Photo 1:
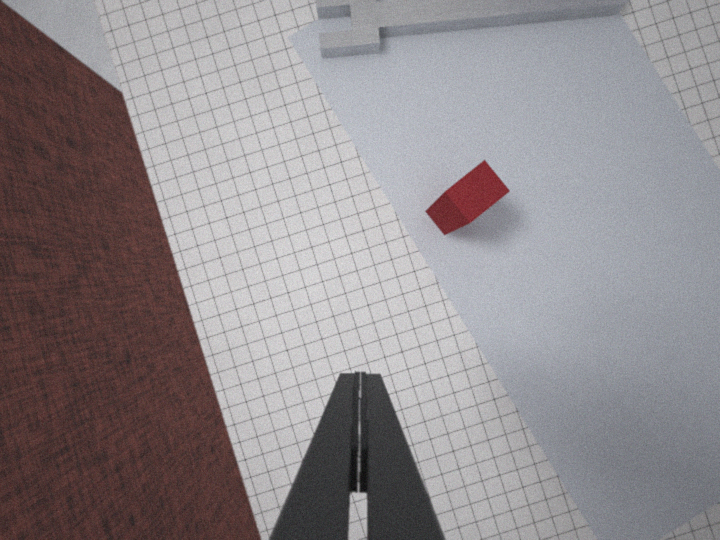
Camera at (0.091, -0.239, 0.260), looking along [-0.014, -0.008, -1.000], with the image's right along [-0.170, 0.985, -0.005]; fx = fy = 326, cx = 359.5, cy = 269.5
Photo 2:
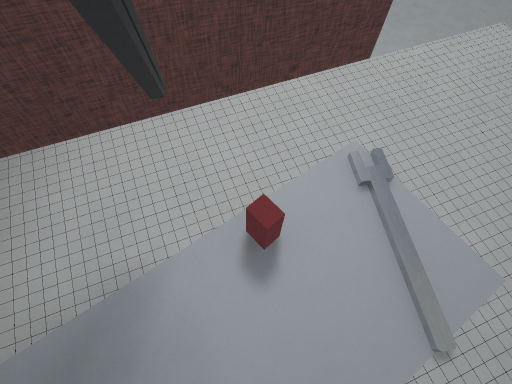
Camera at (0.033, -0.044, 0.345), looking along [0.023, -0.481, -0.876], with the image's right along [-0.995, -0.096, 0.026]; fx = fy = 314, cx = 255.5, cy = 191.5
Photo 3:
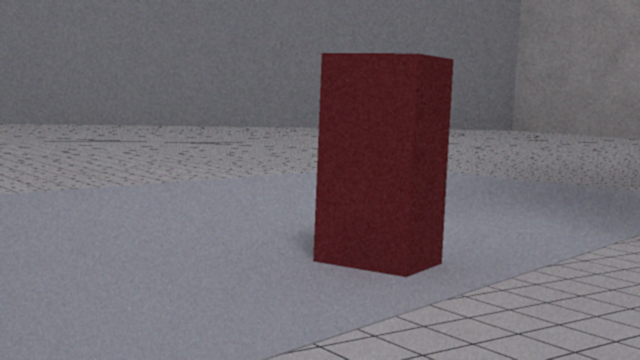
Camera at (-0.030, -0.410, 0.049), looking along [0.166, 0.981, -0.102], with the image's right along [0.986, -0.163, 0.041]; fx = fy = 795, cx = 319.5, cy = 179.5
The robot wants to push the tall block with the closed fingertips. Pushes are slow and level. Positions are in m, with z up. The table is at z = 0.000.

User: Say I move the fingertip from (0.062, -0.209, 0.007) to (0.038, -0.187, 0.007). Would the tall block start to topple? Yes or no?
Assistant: No
